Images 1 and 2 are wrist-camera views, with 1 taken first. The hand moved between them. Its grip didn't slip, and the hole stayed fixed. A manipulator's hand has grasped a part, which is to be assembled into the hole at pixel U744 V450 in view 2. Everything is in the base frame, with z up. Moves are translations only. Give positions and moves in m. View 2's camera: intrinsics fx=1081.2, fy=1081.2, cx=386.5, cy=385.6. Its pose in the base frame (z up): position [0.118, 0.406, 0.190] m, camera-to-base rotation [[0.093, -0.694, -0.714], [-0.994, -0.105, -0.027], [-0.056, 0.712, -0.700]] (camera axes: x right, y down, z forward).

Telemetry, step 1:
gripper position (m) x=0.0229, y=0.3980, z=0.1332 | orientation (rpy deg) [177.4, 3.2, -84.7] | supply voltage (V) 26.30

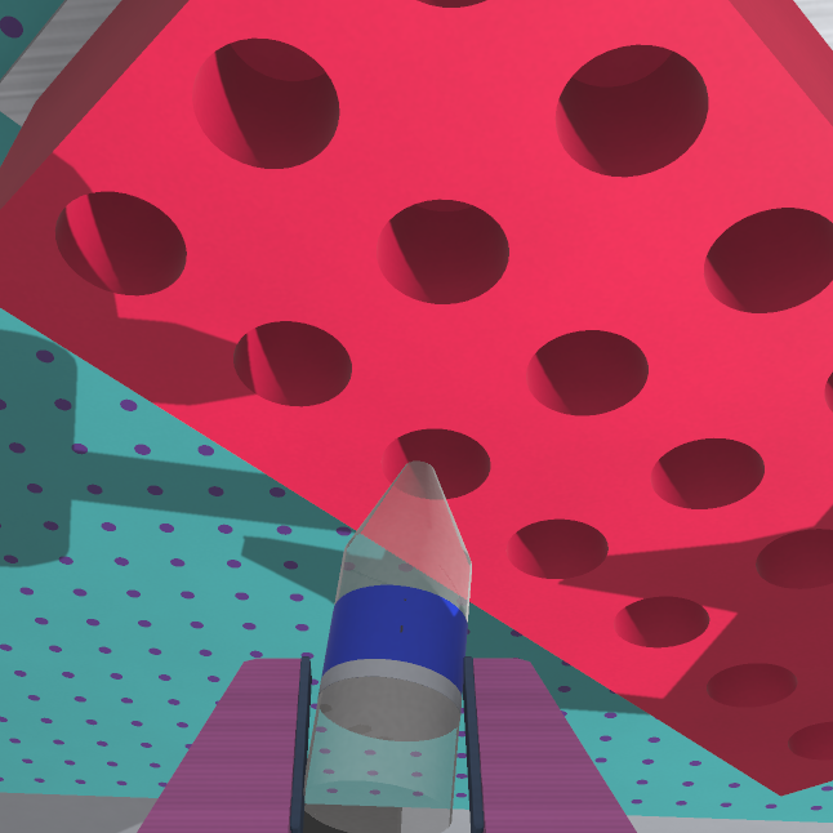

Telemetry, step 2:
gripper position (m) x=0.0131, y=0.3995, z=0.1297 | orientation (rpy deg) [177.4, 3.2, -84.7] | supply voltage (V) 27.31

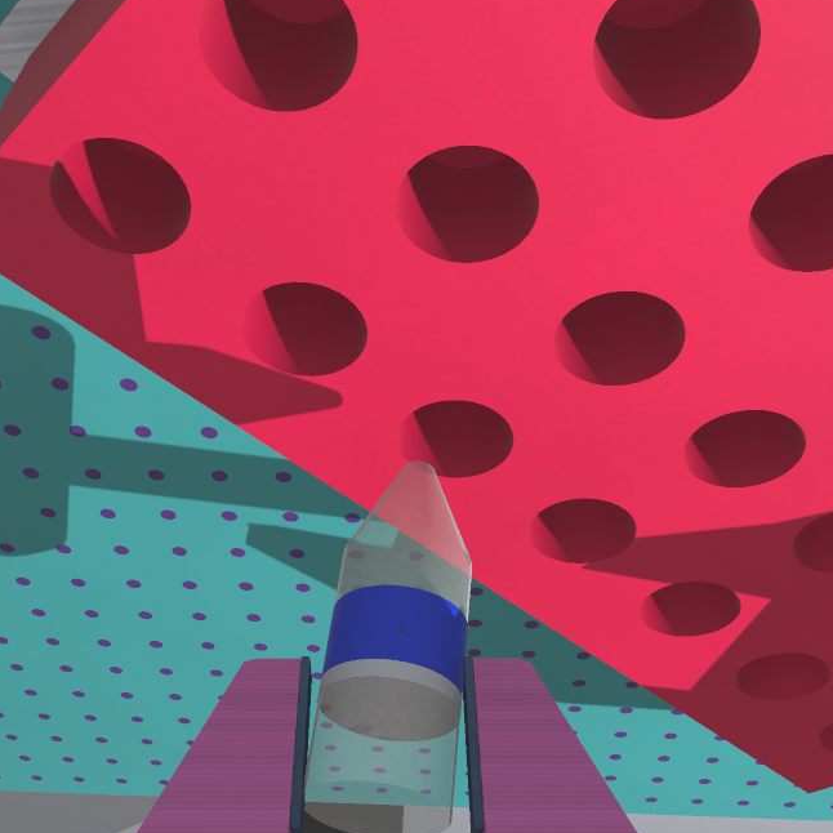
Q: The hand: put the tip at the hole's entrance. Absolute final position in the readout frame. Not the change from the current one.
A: x=0.0116, y=0.3555, z=0.1191

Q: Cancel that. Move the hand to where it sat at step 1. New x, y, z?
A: x=0.0229, y=0.3980, z=0.1332

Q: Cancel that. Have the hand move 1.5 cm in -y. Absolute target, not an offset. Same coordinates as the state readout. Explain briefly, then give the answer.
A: Now at x=0.0131, y=0.3995, z=0.1297
Move by x=0.0000, y=-0.0150, z=0.0000
x: 0.0131 + 0.0000 = 0.0131
y: 0.3995 - 0.0150 = 0.3845
z: 0.1297 + 0.0000 = 0.1297
=> x=0.0131, y=0.3845, z=0.1297

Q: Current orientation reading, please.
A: [177.4, 3.2, -84.7]
